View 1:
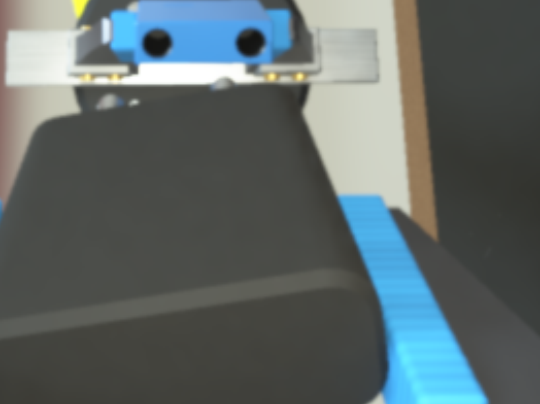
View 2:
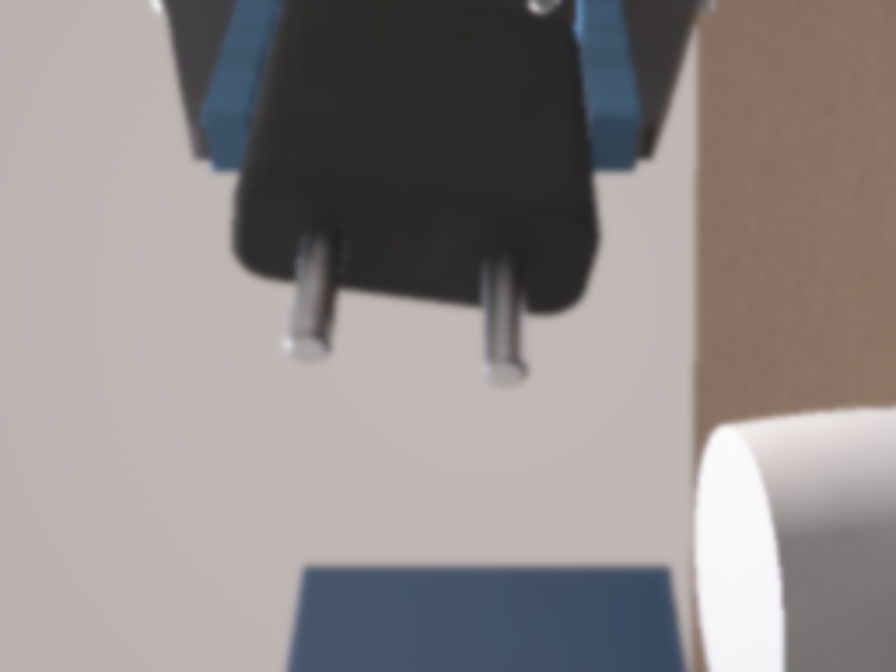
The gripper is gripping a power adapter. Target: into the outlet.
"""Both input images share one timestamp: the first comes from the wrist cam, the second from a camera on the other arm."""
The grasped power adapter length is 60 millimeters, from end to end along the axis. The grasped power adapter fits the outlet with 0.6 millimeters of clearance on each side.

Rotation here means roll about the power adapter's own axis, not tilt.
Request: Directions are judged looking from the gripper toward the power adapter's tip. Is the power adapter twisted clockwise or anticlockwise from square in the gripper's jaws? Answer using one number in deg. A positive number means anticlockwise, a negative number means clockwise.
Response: 10

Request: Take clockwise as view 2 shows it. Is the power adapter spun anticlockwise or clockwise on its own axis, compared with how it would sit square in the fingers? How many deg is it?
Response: 10° clockwise

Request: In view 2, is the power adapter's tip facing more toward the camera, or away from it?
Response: Toward

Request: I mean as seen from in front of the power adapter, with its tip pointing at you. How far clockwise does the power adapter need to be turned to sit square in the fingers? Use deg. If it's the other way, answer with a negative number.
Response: -10

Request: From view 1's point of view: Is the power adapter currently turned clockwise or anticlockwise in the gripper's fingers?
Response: Anticlockwise

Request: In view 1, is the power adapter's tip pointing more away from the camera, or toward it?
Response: Away
